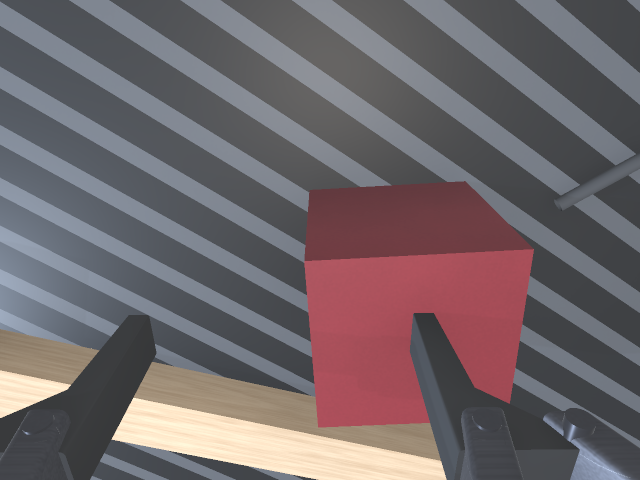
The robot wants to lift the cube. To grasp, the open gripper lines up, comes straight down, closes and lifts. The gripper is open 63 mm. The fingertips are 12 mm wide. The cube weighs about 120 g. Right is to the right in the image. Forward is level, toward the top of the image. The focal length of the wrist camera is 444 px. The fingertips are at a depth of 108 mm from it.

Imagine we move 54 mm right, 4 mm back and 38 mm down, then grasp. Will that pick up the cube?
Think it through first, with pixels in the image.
Open fingertips: (361, 274) and (556, 272)
Their height above the table: 15 mm
Way in: a finger hits the cube at (371, 362).
Answer: No.

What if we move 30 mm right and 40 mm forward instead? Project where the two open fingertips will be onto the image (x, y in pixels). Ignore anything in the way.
(268, 177) and (573, 174)

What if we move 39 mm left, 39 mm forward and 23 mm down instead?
(6, 156) and (253, 154)

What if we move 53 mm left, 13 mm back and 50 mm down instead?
(60, 278) and (235, 277)

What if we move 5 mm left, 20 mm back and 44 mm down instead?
(191, 306) and (370, 305)

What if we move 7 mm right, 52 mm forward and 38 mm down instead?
(196, 93) and (426, 91)

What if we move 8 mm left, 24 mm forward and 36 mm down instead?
(154, 194) and (367, 192)

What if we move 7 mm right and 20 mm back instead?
(190, 396) and (430, 395)

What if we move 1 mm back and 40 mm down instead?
(195, 261) and (388, 260)
